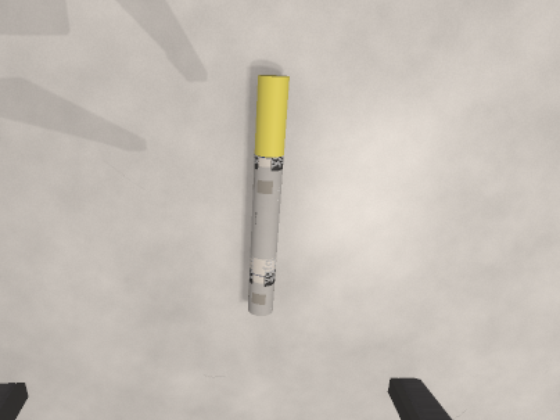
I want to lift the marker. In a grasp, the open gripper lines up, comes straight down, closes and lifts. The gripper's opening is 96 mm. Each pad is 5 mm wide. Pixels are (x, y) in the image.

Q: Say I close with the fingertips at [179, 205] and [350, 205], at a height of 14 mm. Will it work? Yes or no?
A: No
